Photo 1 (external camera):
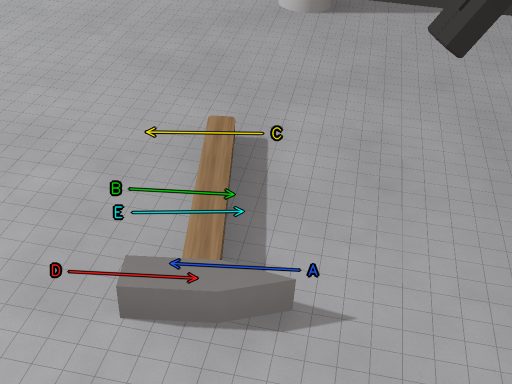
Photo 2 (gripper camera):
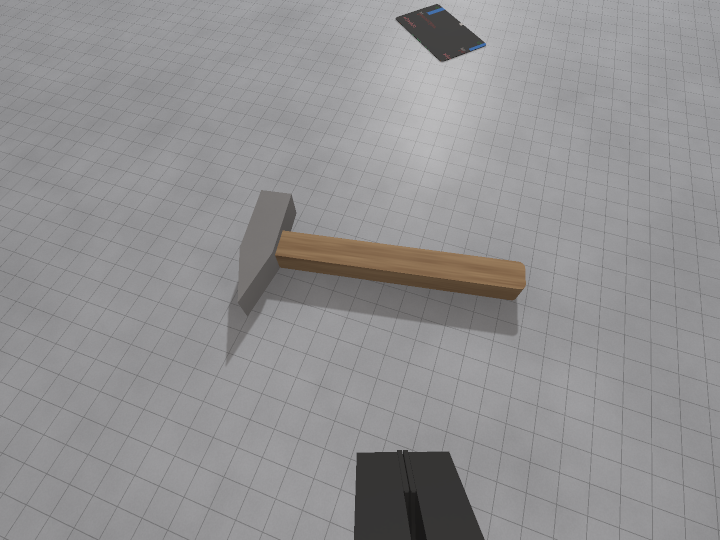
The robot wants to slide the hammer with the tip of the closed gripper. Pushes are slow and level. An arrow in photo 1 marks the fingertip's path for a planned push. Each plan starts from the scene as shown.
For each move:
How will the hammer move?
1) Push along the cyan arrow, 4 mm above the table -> It slides, and turns clockwise by about 35° (seen from above).
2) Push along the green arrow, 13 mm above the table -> It slides, and turns clockwise by about 25° (seen from above).
